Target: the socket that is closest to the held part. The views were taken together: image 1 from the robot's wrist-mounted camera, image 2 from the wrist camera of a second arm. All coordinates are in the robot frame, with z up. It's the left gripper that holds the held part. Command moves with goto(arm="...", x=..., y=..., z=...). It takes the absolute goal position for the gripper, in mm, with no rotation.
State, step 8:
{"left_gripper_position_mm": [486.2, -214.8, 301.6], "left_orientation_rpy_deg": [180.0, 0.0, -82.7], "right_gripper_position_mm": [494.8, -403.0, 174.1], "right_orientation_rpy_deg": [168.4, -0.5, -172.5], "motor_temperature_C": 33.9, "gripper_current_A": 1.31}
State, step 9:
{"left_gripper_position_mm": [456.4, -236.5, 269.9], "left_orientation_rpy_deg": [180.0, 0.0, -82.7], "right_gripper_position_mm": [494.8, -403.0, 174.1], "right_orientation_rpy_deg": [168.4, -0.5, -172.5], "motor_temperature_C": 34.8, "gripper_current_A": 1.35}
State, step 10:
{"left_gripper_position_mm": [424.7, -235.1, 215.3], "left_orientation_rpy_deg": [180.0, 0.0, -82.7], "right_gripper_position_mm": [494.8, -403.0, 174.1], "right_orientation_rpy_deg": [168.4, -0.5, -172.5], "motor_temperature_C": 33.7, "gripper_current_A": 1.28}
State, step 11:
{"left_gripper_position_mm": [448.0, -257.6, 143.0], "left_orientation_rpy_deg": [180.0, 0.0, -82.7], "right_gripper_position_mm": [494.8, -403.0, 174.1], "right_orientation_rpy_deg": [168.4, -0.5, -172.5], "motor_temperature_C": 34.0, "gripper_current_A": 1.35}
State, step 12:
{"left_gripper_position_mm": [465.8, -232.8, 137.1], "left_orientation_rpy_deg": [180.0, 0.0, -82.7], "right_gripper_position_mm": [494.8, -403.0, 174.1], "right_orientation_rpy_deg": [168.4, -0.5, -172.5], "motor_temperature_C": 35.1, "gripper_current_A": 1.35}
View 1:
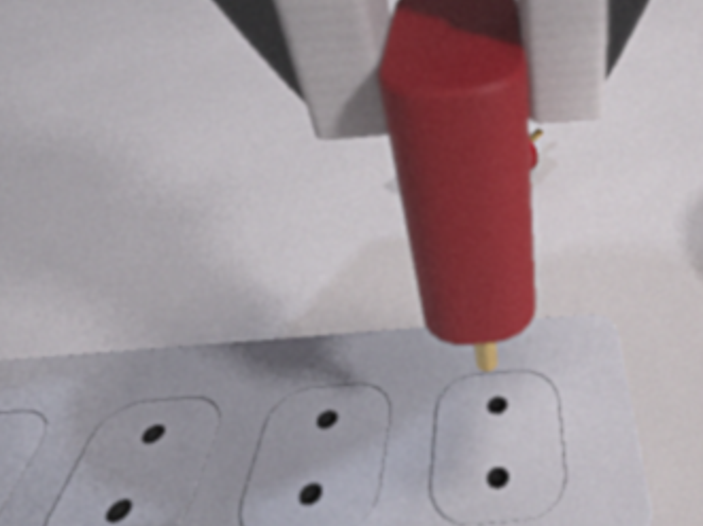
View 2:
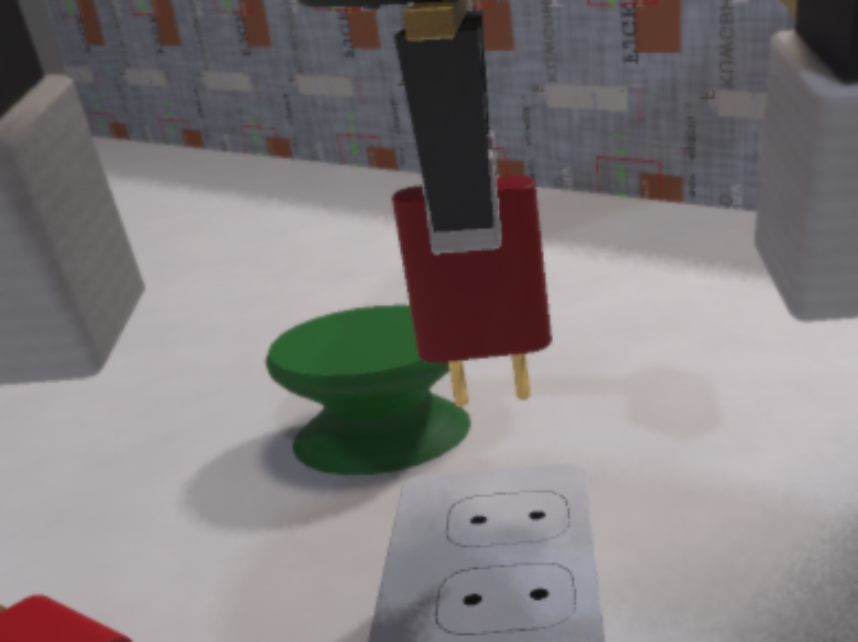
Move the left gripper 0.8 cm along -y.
goto(arm="left", x=465.8, y=-240.8, z=137.1)
